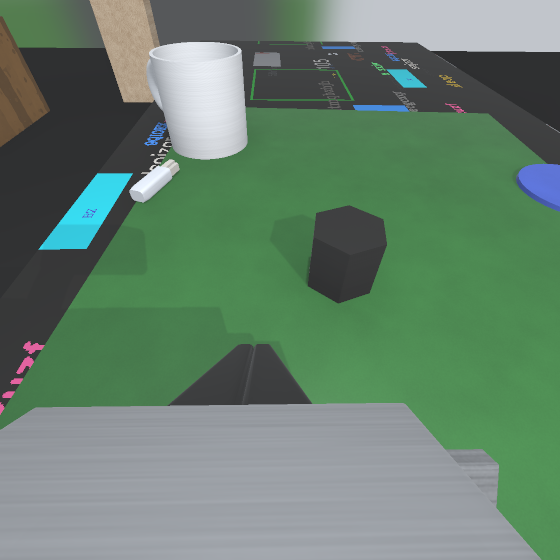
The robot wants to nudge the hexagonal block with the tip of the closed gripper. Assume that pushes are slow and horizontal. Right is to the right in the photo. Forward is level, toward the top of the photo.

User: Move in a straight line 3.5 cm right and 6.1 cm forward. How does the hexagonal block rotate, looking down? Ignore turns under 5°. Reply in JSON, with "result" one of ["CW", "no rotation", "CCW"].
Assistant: {"result": "CW"}
